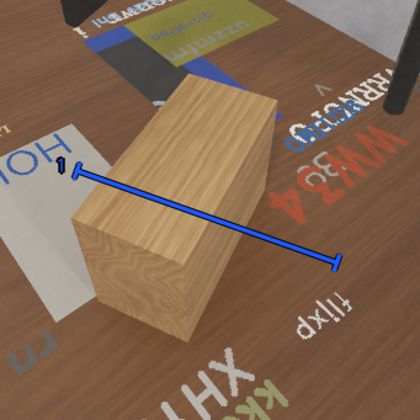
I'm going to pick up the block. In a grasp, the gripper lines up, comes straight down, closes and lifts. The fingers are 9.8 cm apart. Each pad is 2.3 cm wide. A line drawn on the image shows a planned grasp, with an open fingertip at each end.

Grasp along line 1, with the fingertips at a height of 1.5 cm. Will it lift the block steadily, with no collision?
Yes.
